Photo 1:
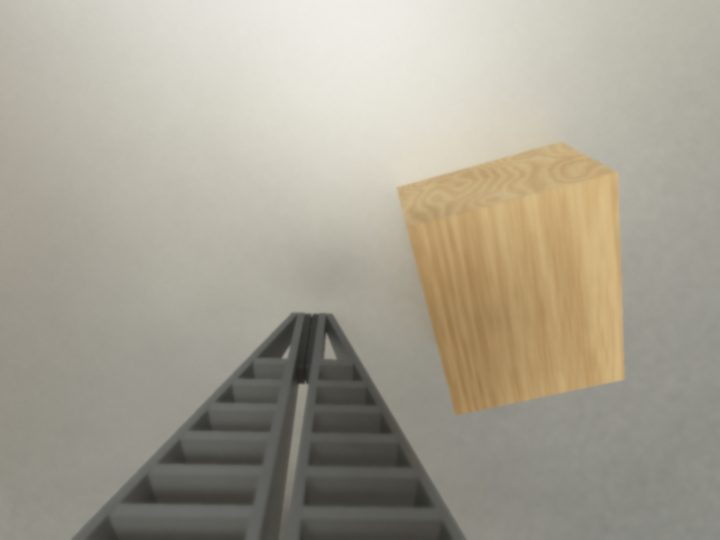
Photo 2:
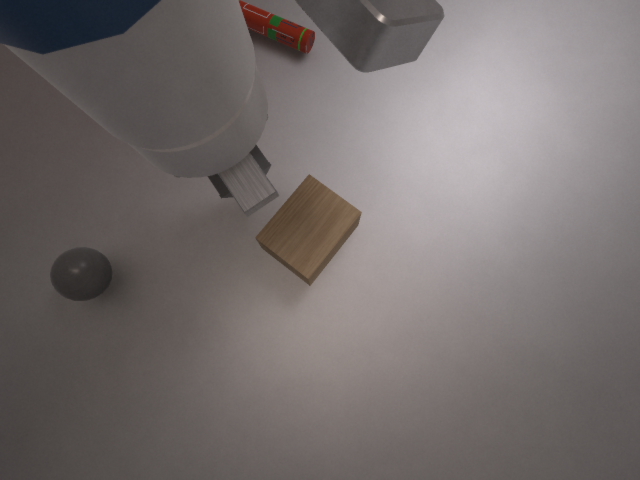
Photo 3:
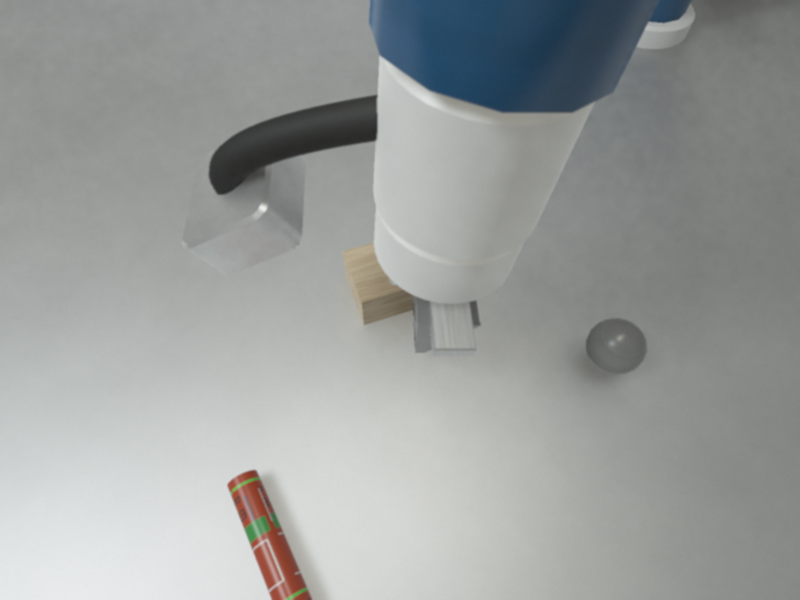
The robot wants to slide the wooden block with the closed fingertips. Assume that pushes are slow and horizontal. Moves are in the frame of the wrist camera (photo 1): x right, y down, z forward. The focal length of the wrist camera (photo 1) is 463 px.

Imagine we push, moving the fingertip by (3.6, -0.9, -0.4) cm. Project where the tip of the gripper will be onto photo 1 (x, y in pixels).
(452, 289)

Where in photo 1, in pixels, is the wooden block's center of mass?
(507, 280)

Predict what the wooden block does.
It slides along with almost no turn.
